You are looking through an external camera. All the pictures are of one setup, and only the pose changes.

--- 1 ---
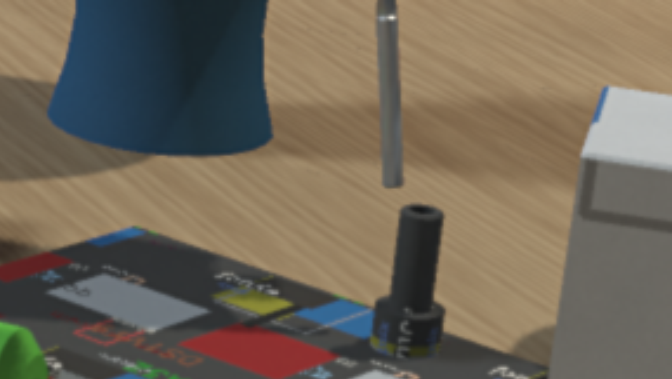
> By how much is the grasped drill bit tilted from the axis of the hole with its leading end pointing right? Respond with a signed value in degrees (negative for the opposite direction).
9.1

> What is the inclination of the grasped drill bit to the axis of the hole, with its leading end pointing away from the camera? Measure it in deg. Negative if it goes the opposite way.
-7.7

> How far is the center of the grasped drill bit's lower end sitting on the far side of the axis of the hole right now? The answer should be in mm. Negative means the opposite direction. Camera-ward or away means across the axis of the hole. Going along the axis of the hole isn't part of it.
8.2
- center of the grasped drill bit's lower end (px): (393, 187)
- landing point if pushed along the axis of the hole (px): (393, 190)

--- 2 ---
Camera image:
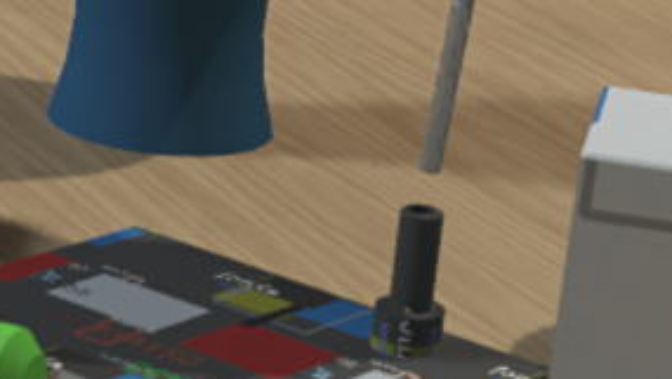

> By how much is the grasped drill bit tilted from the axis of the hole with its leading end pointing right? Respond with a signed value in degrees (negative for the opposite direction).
-4.0

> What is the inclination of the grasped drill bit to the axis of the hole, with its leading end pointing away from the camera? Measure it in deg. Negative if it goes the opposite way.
0.0

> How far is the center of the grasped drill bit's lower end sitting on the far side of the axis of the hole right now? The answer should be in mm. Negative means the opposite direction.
-0.9
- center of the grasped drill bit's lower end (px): (429, 170)
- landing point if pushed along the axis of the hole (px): (424, 212)

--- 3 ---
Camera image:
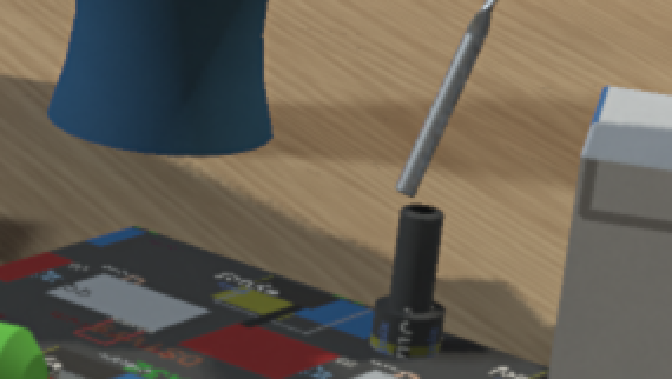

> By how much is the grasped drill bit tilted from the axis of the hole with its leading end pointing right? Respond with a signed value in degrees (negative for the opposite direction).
-17.3

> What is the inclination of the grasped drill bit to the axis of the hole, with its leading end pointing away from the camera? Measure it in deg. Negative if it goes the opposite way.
-13.6

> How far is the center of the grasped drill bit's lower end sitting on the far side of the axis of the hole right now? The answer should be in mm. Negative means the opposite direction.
0.7
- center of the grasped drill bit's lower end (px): (403, 194)
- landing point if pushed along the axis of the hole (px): (402, 206)

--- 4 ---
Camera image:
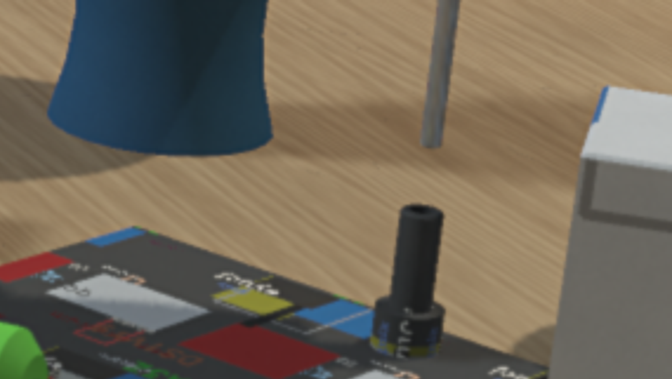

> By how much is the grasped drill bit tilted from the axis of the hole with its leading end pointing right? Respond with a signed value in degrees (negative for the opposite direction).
0.0

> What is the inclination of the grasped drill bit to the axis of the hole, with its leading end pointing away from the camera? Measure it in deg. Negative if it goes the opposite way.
0.0

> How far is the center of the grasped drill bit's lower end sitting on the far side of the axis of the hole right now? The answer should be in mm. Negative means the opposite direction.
0.0
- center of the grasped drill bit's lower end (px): (430, 146)
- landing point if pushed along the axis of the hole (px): (422, 210)

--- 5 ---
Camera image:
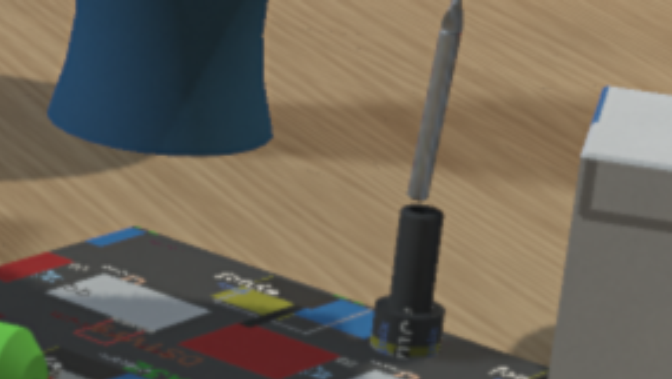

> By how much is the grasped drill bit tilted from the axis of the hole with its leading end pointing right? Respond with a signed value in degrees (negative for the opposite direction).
-4.1

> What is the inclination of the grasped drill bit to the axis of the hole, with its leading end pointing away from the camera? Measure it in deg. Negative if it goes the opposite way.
-1.2

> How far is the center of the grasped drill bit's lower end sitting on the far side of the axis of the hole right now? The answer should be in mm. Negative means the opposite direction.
0.1
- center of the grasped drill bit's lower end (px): (417, 198)
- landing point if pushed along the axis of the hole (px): (415, 209)

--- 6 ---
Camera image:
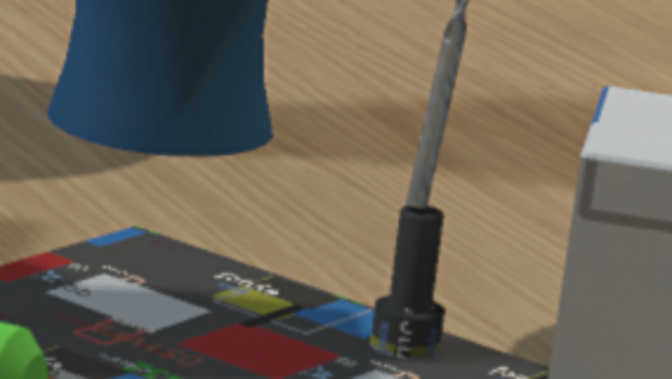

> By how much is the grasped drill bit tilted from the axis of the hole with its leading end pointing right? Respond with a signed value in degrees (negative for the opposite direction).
-5.3

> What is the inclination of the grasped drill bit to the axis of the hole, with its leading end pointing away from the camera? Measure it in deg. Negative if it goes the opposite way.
-1.6

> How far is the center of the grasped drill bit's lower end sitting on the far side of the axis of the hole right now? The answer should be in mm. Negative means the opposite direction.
-0.4
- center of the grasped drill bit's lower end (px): (416, 206)
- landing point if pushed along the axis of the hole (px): (415, 209)

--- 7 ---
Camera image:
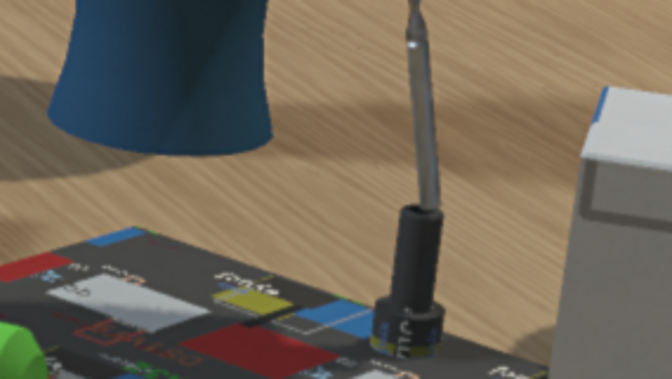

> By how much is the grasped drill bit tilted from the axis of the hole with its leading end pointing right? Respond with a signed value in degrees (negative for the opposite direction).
11.3

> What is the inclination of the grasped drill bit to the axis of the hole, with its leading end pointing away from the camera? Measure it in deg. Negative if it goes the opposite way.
4.1

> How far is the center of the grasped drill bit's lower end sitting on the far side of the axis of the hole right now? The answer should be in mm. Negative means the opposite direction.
-3.4
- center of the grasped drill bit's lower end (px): (430, 207)
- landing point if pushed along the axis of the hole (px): (429, 217)

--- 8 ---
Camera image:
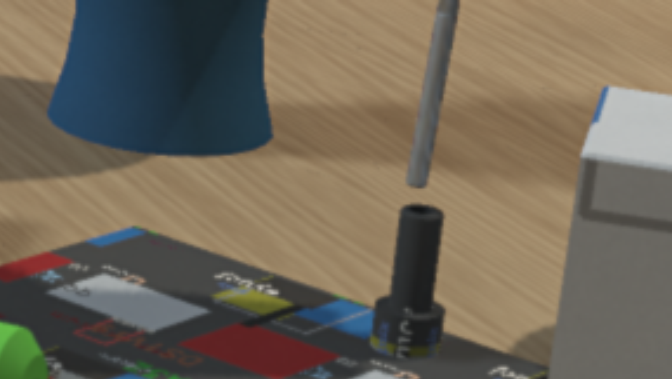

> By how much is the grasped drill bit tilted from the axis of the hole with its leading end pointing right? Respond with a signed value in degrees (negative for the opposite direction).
-3.1

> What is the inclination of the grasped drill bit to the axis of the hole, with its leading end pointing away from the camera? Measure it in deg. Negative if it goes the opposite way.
-8.6

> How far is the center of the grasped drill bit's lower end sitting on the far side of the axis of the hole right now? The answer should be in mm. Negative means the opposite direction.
-0.5
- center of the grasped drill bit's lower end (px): (415, 186)
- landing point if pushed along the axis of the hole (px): (412, 209)
